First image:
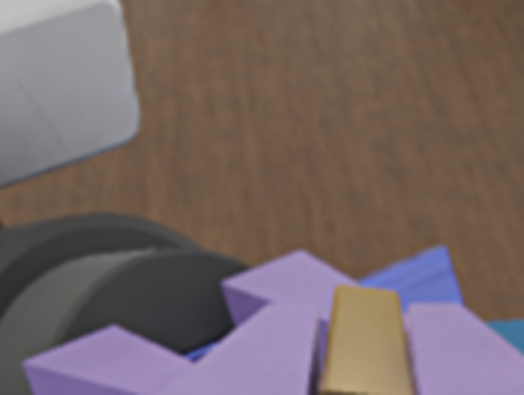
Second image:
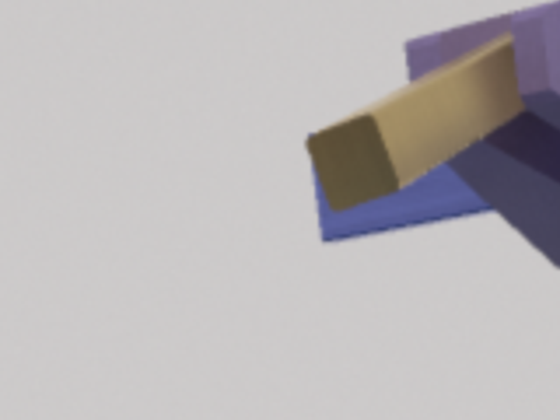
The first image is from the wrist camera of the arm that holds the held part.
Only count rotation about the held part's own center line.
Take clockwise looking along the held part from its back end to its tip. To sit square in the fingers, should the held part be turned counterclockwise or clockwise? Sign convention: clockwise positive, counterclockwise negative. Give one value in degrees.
-7
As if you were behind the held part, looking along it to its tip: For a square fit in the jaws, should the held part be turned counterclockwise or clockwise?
counterclockwise
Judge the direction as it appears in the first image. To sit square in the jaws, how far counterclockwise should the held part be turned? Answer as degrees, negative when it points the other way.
7
